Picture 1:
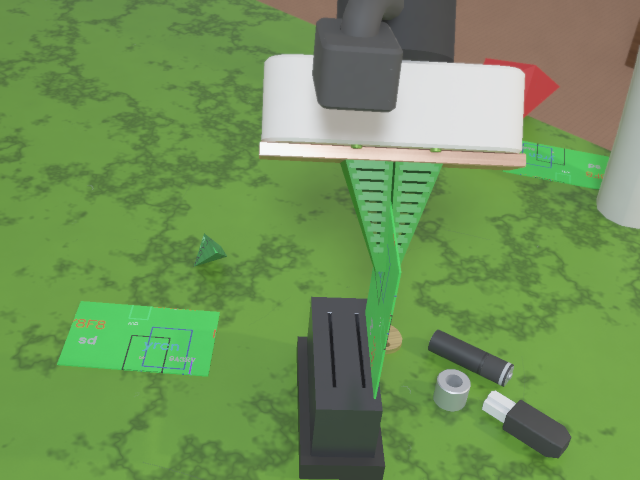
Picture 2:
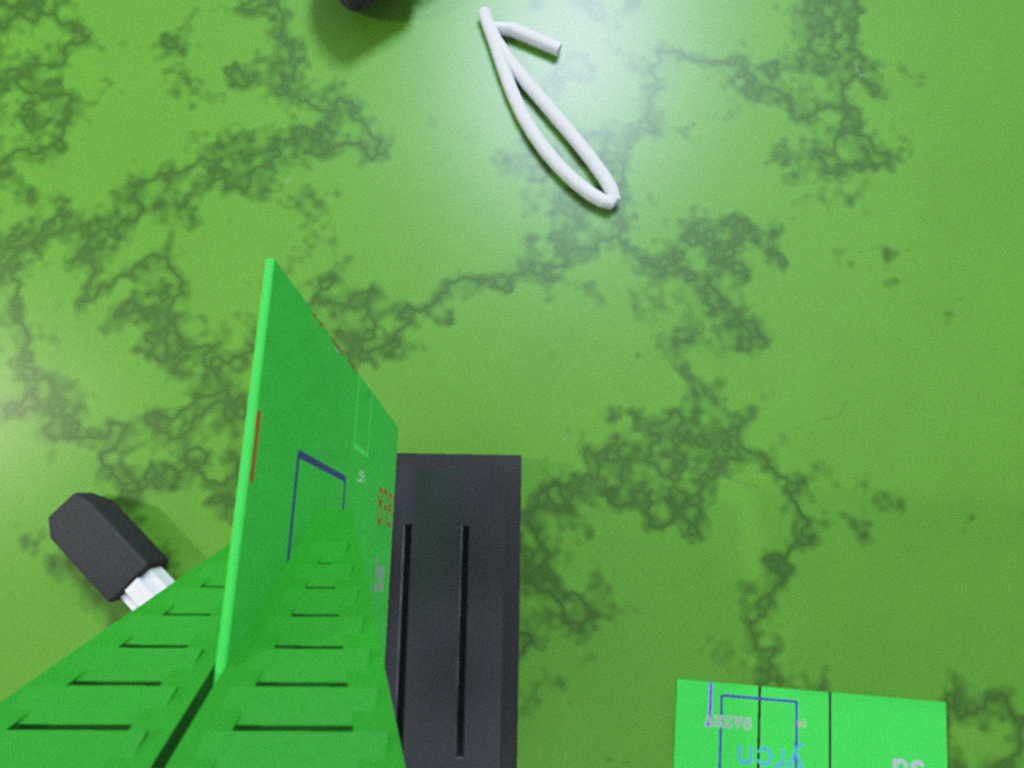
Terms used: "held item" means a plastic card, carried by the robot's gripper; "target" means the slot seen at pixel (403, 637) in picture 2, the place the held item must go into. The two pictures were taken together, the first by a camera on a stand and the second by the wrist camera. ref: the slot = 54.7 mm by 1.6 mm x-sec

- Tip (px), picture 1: [370, 353]
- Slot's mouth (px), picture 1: [360, 348]
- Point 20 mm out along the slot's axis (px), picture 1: [364, 320]
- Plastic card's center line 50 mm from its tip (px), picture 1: [383, 284]
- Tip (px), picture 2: [389, 545]
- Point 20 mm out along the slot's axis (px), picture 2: [389, 659]
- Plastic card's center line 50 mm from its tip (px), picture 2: [334, 537]
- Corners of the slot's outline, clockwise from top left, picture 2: [404, 528], [411, 528], [401, 753], [394, 753]
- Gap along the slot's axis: 20.5 mm
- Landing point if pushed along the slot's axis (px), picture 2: [403, 538]
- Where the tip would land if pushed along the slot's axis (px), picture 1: [365, 382]
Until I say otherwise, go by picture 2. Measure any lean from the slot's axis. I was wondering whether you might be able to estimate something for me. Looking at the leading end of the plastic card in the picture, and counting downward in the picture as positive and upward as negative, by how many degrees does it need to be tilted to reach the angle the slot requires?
-6.3°
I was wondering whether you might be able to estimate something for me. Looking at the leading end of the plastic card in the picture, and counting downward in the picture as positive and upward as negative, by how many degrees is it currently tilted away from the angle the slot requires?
+6.3°
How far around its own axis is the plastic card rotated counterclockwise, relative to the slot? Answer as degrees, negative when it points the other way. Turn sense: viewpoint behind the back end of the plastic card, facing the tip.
0.5
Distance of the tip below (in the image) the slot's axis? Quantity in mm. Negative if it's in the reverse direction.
-24.1
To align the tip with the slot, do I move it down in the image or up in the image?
Down
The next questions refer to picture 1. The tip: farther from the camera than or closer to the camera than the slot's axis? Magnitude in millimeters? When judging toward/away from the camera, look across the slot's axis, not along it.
Closer, 23.5 mm
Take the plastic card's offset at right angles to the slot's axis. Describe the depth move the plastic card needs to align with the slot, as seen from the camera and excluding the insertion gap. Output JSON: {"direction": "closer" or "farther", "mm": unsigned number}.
{"direction": "farther", "mm": 23.5}
